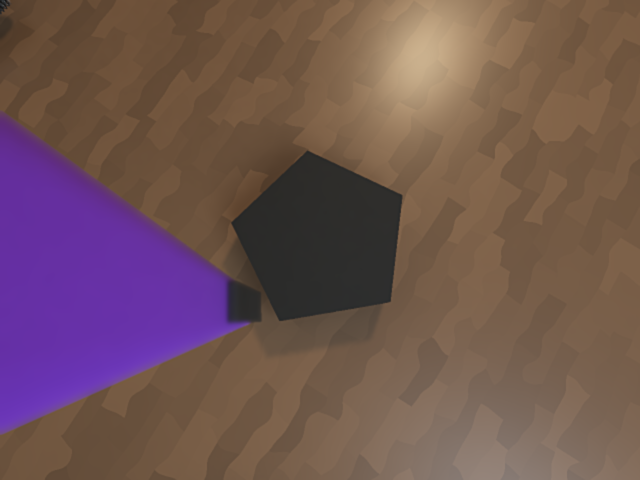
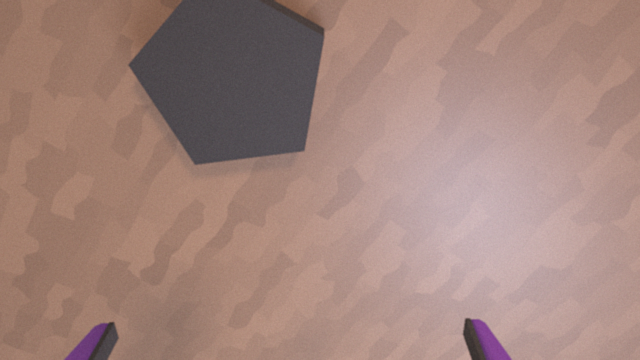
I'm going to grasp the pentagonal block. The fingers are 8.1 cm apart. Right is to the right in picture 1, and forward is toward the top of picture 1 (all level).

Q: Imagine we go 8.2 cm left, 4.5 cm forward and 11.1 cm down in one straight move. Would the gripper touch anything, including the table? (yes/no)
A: yes
